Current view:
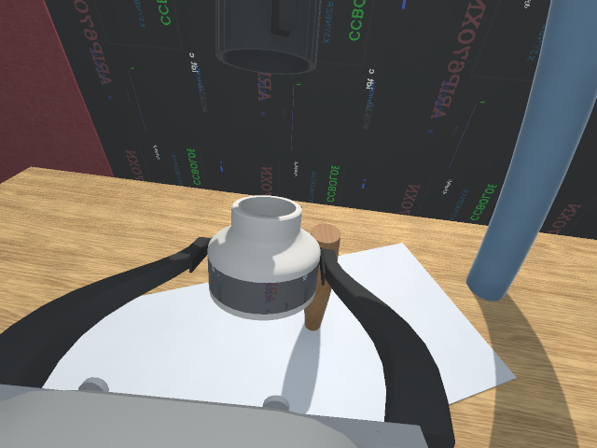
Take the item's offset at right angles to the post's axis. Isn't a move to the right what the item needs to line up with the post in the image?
Yes
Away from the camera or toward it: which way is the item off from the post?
toward
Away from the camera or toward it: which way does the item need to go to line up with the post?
away
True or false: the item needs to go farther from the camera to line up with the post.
True
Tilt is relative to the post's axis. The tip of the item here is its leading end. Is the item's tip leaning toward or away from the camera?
It's leaning toward the camera.
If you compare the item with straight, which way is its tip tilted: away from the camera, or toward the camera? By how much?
Toward the camera, 8 degrees
